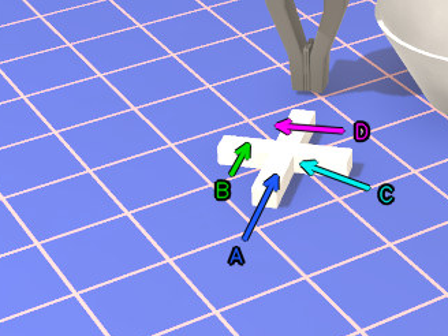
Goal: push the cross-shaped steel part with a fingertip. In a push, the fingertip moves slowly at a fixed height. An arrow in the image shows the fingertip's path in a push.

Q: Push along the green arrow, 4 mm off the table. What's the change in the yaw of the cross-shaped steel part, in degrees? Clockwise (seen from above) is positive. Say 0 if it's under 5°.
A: 31
